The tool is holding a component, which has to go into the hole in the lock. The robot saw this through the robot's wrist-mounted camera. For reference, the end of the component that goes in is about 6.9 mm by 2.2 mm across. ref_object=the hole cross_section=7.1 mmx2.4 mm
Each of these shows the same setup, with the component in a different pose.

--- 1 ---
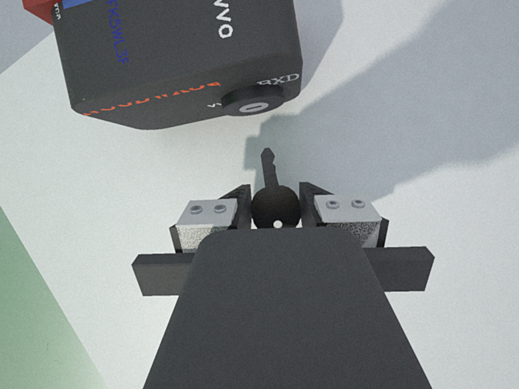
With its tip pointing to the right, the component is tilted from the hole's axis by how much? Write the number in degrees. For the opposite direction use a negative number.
2

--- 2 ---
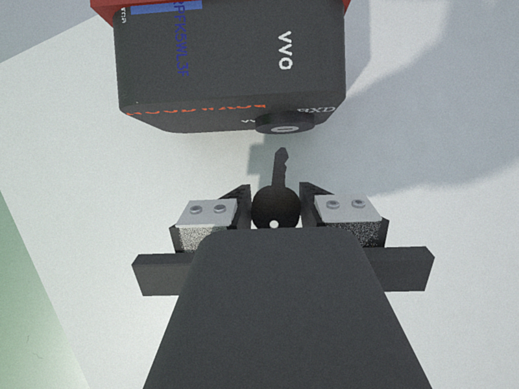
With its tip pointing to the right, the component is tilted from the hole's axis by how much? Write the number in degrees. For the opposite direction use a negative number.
9

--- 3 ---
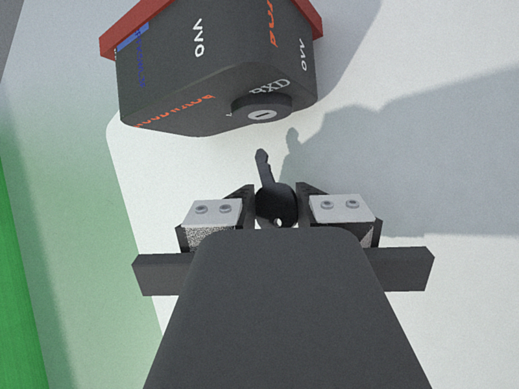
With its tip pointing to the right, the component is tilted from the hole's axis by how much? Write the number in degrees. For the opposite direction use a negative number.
-9

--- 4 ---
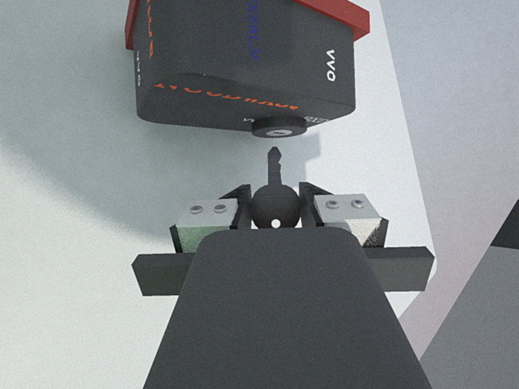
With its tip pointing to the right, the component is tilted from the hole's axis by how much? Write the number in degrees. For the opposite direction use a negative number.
1

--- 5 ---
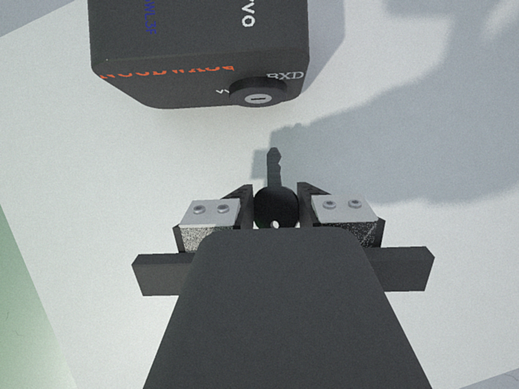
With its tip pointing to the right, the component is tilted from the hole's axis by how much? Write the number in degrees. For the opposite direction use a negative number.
1

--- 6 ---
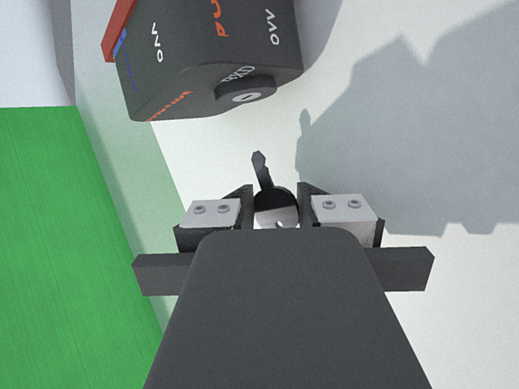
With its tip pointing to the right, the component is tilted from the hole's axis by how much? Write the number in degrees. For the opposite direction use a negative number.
-7

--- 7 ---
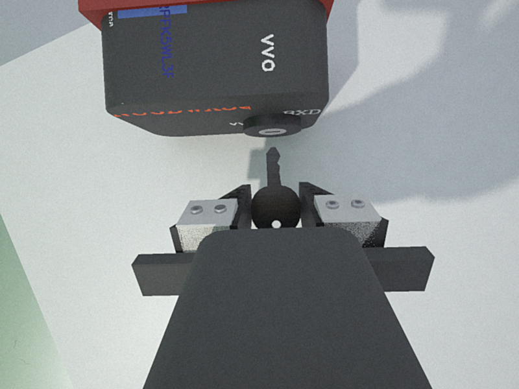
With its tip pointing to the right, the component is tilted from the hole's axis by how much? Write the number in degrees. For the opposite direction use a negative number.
0

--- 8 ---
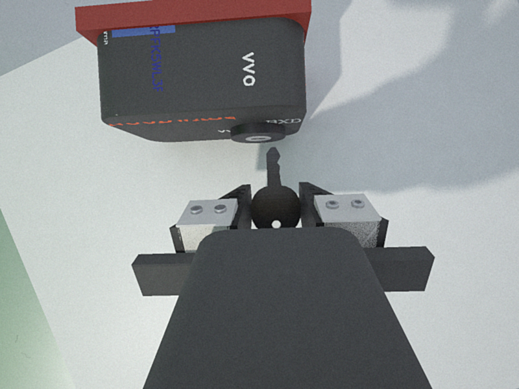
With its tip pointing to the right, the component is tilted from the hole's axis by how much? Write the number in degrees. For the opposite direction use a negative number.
0
